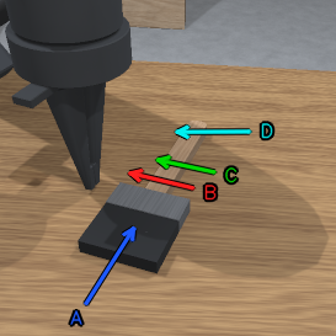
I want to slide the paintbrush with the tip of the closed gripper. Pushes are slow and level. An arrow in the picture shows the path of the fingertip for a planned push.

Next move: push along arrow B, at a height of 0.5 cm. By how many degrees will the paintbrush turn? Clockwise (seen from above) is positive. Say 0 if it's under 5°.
-31

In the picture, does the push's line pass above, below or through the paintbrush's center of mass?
Above it

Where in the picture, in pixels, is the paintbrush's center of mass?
(154, 198)

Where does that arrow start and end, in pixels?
From (192, 188) to (130, 173)
